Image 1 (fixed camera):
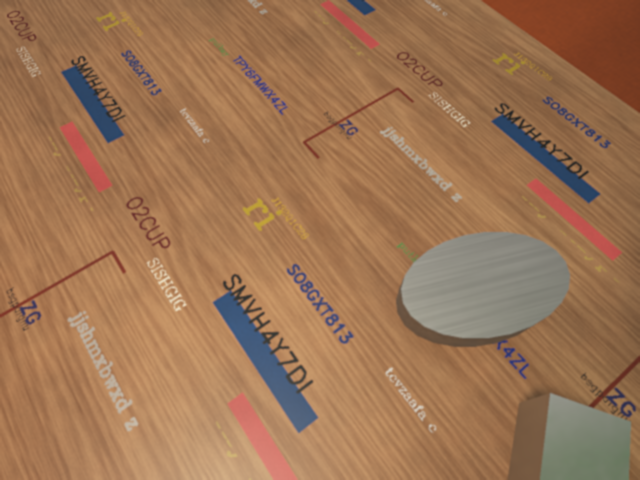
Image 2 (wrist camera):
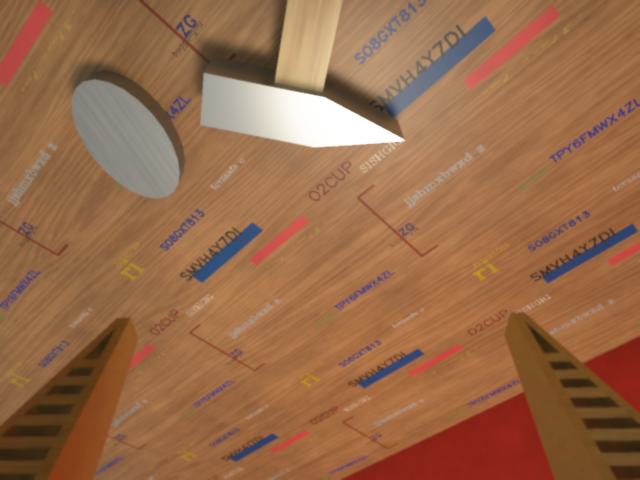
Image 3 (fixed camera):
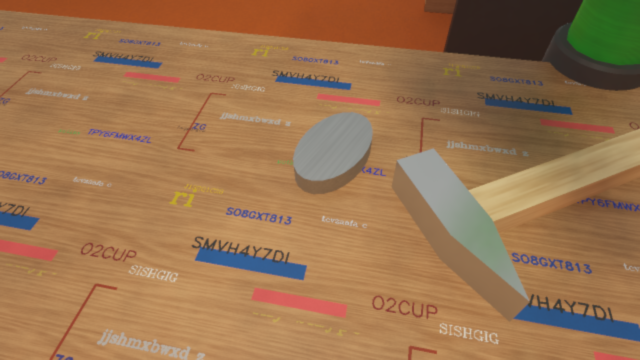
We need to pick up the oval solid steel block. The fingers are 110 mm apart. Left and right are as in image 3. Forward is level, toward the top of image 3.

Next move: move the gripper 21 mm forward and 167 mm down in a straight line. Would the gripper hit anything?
No.
